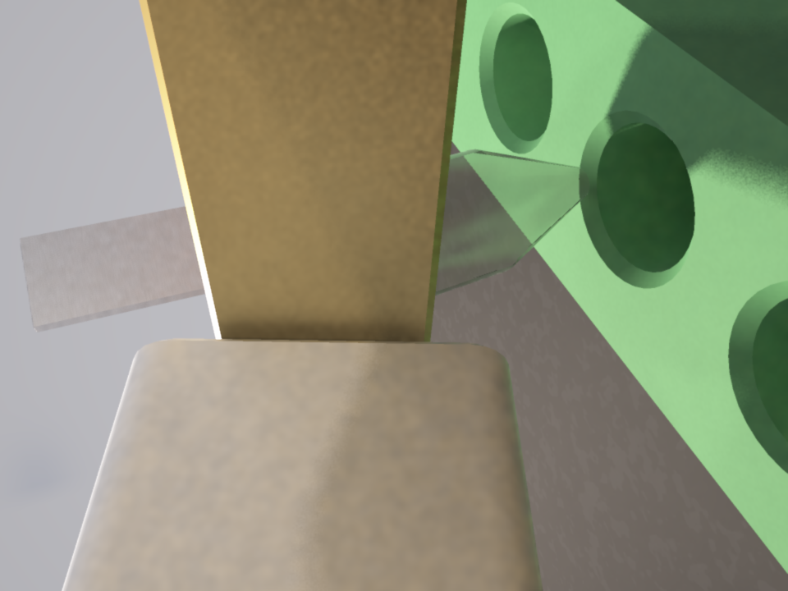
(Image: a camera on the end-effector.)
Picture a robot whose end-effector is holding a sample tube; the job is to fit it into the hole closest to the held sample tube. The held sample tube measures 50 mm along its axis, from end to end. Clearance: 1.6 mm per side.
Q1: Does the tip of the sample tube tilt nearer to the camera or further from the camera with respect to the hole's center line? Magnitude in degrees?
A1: 1° further

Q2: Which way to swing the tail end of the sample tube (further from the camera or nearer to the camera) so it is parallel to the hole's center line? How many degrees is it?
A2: 1° further

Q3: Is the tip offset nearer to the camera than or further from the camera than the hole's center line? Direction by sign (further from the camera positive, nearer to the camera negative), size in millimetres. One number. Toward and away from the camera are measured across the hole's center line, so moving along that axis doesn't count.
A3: 9.6

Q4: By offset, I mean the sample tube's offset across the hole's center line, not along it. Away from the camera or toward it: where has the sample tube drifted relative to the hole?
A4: Away from it

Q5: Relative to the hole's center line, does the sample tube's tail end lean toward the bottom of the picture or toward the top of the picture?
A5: down

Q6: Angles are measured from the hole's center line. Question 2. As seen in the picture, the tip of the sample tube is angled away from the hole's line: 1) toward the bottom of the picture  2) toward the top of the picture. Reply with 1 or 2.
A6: 2
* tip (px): [580, 181]
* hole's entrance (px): [630, 201]
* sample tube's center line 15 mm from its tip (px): [498, 207]
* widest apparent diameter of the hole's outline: 152 px
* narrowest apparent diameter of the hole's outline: 94 px
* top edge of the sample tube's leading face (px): [576, 167]
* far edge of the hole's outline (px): [588, 209]
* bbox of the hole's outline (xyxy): [586, 125, 683, 275]
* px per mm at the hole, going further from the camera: 4.2
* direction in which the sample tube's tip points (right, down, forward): [0.91, -0.31, 0.29]
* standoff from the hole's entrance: 1.4 mm
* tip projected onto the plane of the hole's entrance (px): [588, 180]
